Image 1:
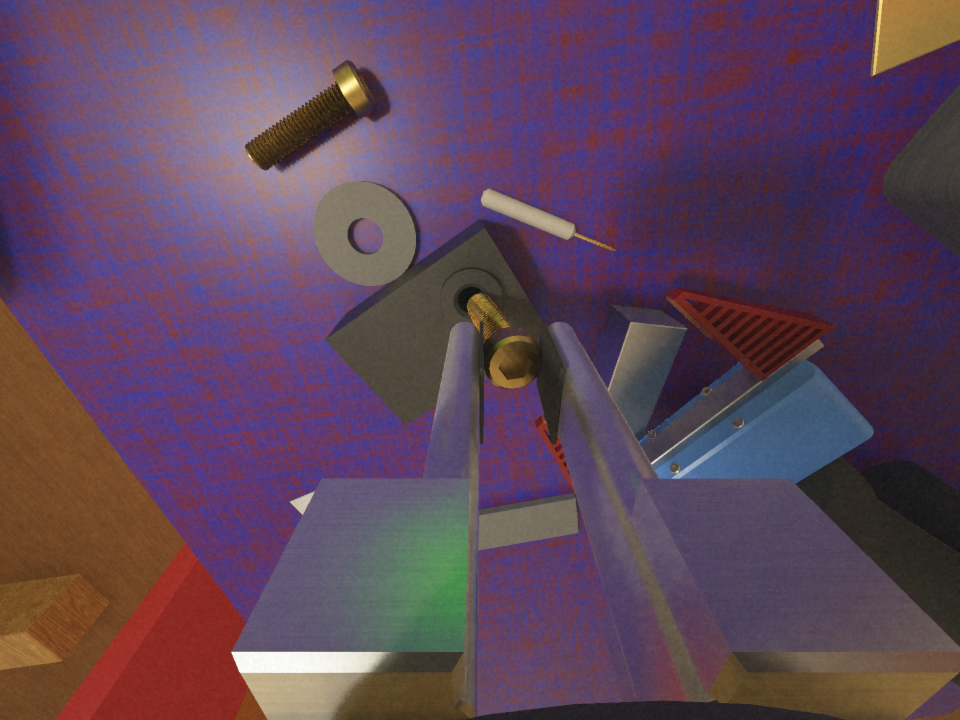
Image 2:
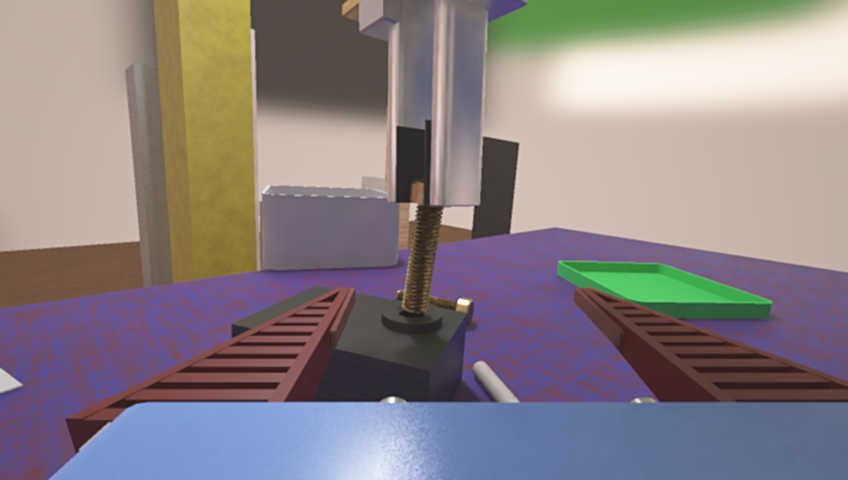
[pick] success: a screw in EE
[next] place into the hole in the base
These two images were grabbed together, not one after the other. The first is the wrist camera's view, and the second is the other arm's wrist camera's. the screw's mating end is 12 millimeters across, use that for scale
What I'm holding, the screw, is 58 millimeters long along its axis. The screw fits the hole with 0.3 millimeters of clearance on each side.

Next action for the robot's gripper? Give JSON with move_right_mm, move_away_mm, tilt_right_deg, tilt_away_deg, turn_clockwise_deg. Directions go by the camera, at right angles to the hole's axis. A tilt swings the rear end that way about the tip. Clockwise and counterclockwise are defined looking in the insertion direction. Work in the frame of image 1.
{"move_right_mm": -3.2, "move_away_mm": -1.6, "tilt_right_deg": -8, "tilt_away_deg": -1, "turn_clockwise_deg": 0}
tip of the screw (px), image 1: [479, 306]
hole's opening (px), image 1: [471, 301]
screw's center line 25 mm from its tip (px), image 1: [492, 326]
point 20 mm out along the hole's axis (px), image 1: [473, 317]
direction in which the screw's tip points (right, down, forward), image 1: [-0.19, -0.44, 0.88]
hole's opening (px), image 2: [412, 310]
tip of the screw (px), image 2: [414, 307]
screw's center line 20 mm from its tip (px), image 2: [421, 267]
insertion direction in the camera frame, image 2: [-0.06, 0.98, 0.18]
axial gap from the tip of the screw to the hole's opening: 2.8 mm
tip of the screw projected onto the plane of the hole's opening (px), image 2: [414, 313]
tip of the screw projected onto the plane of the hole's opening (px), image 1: [479, 304]
